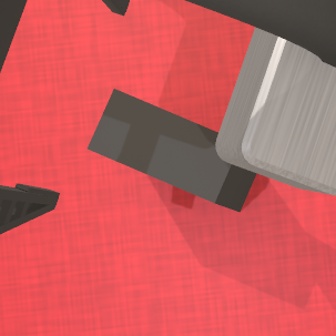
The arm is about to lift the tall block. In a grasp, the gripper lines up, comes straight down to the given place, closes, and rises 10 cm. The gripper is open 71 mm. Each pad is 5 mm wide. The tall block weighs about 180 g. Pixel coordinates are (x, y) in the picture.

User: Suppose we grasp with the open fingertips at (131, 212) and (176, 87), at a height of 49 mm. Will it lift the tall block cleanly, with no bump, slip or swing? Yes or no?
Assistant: Yes
